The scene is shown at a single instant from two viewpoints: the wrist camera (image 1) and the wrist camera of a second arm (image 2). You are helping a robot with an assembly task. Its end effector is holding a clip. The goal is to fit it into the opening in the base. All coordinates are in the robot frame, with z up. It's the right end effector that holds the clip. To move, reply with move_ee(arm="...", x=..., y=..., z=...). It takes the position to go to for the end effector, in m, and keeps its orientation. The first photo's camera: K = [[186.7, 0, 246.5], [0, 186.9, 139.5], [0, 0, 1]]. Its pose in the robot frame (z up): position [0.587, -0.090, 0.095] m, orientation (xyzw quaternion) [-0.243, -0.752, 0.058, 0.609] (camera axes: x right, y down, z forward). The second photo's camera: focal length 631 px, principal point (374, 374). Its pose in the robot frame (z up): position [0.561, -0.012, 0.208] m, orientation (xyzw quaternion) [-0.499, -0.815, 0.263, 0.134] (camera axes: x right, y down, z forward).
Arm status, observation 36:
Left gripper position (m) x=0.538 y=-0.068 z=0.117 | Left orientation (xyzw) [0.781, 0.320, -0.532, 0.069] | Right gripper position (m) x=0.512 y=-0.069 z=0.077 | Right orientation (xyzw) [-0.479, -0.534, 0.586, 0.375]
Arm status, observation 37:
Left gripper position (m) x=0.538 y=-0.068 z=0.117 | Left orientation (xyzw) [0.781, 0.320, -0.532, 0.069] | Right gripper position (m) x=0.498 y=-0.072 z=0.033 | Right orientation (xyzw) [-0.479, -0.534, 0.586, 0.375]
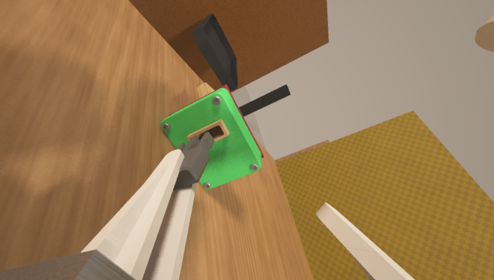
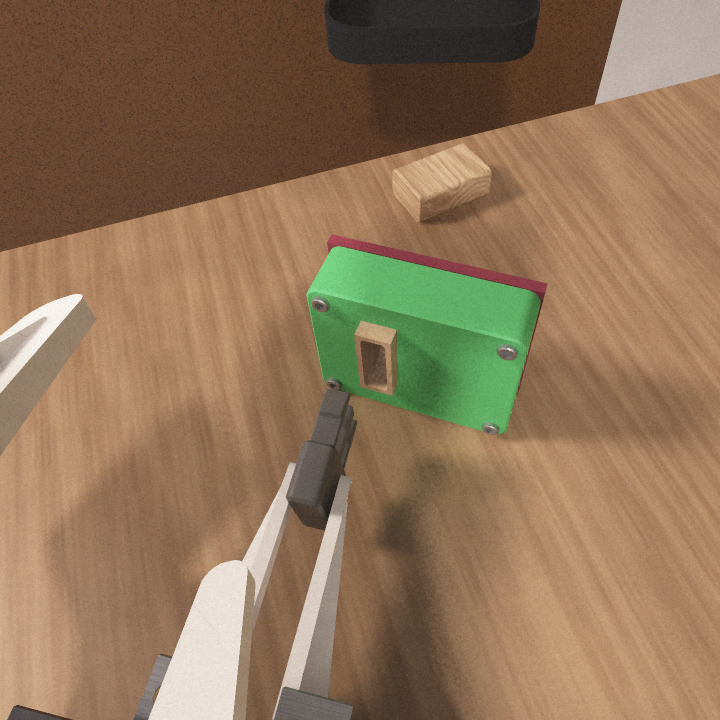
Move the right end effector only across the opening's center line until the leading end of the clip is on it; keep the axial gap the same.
move_ee(arm="right", x=0.497, y=-0.068, z=0.032)
